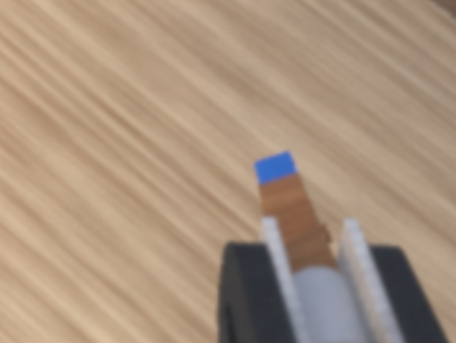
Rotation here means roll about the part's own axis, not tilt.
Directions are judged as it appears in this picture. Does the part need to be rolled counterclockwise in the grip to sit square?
No
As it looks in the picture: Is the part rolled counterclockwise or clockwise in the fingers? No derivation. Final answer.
Counterclockwise
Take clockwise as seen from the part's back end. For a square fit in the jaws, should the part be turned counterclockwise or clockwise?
Clockwise
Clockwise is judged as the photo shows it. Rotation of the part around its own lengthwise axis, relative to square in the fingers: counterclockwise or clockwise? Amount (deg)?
24° counterclockwise
